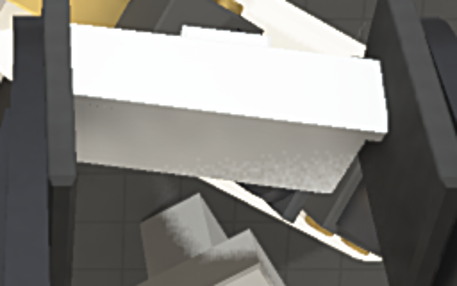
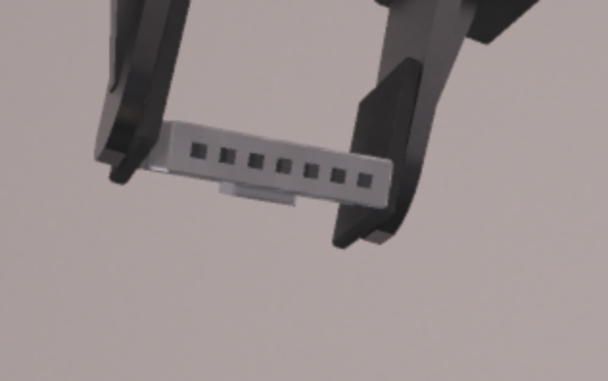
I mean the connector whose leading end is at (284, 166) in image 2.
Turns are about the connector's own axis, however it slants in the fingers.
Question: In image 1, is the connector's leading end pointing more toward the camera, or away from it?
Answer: Away
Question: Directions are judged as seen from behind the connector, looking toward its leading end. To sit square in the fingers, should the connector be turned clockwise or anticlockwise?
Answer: Anticlockwise
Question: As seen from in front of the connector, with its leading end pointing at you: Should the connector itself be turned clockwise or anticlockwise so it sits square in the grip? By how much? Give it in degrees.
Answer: 7° clockwise
